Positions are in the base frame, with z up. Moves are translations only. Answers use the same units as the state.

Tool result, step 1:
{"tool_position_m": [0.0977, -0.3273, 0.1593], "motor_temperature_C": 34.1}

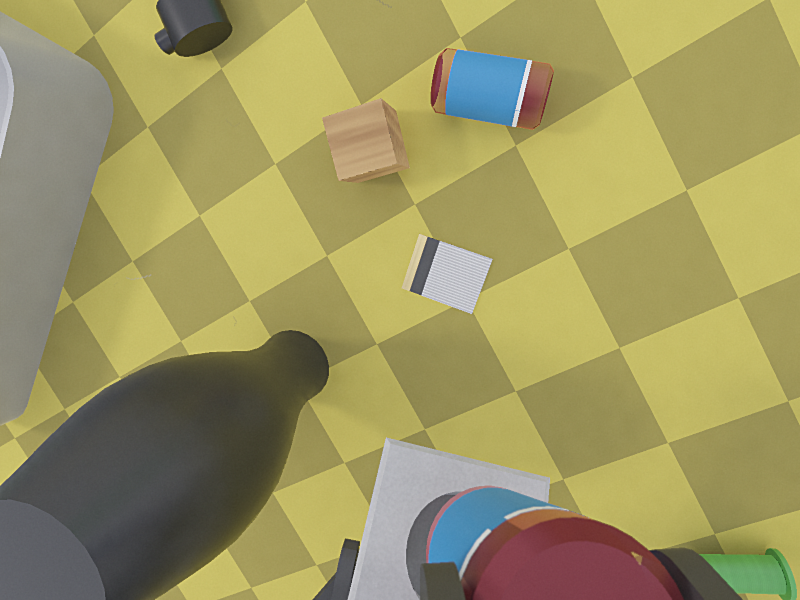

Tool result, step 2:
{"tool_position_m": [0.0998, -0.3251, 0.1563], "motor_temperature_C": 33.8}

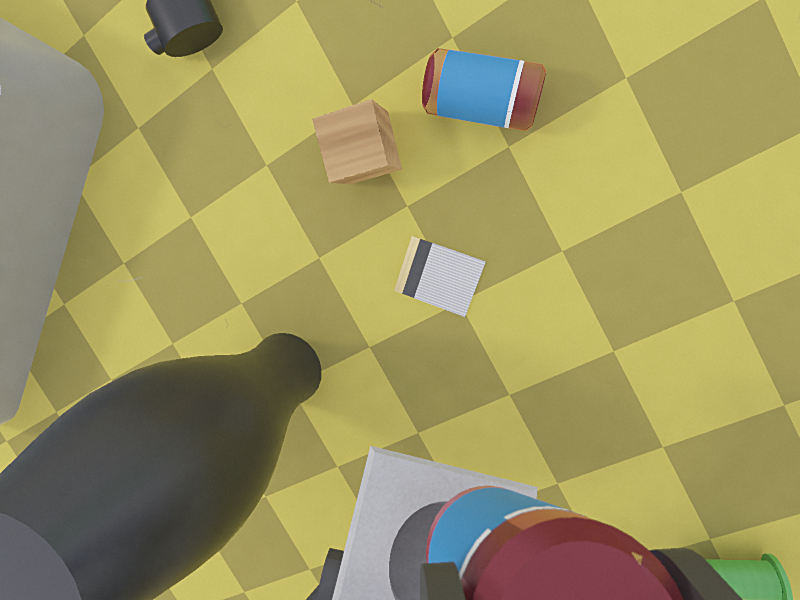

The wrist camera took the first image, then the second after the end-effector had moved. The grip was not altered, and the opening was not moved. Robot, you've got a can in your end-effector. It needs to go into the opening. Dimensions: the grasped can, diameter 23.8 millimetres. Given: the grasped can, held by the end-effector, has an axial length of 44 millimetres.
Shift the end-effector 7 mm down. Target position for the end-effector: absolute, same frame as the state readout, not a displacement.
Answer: [0.0998, -0.3251, 0.1493]
